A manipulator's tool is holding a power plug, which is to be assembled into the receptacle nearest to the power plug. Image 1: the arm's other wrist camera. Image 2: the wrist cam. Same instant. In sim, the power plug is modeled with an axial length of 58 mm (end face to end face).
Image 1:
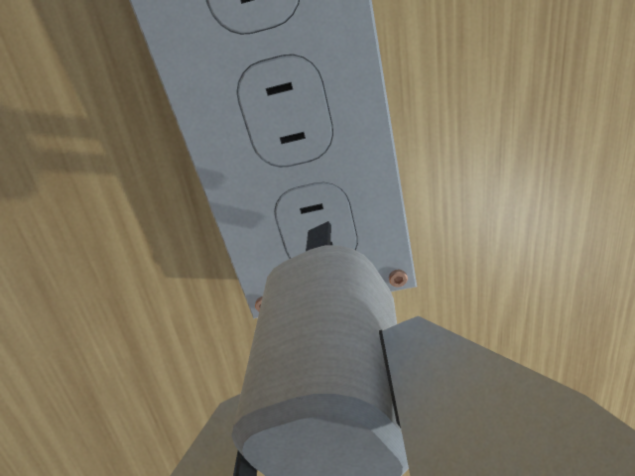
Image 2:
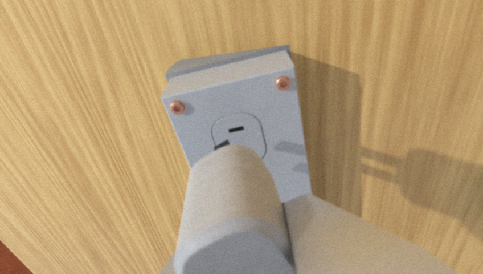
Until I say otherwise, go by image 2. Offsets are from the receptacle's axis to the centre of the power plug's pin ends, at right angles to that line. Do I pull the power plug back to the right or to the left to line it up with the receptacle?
right
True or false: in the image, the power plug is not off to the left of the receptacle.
False
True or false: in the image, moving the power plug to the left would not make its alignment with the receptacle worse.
False
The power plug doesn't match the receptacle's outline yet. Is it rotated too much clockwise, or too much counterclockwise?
It's rotated too much counterclockwise.
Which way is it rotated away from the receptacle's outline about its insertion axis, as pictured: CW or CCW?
CCW
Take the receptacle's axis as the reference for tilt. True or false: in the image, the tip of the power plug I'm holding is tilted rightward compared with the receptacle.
False
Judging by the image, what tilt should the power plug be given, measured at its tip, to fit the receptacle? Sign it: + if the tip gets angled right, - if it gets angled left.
3°
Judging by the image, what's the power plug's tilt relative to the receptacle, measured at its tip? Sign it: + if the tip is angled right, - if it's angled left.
-3°
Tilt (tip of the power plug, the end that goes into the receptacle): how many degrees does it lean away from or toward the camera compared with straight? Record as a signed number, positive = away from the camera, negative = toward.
8°
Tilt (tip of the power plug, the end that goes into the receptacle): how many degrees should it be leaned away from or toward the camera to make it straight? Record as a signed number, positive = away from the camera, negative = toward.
-8°
